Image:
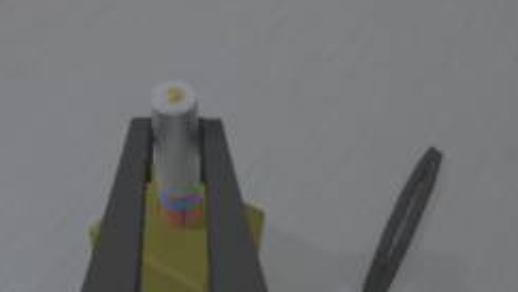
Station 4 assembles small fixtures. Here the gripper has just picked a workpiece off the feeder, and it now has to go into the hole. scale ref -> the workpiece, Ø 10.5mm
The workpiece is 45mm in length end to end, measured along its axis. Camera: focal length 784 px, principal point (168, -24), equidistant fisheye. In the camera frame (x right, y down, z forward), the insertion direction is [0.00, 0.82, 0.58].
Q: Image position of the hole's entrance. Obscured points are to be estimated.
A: (180, 205)

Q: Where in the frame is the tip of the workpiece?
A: (180, 211)

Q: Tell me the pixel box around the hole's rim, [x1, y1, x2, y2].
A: [157, 187, 202, 223]

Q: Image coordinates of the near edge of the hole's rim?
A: (179, 223)

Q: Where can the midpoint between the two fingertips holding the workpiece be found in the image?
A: (176, 124)

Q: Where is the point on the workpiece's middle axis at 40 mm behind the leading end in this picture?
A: (174, 108)

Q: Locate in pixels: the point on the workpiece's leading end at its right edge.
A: (199, 211)

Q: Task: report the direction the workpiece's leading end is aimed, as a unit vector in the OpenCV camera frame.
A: [0.04, 0.80, 0.60]

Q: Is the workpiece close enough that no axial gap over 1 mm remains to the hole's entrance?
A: Yes

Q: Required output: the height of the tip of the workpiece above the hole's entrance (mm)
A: 0.7 mm

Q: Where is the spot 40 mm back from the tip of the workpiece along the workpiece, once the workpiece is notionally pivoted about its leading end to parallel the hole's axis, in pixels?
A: (181, 104)

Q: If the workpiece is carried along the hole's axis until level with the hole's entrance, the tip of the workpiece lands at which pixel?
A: (180, 213)

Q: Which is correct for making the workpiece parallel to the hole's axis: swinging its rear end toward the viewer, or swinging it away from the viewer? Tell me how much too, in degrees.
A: Away, 2°

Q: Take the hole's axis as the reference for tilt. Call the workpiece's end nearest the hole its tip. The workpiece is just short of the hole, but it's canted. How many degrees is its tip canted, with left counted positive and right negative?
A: -2°

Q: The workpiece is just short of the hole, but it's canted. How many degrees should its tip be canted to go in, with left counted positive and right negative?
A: +2°

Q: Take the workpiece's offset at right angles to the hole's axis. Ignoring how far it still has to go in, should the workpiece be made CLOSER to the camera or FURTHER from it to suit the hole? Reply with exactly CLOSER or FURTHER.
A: FURTHER
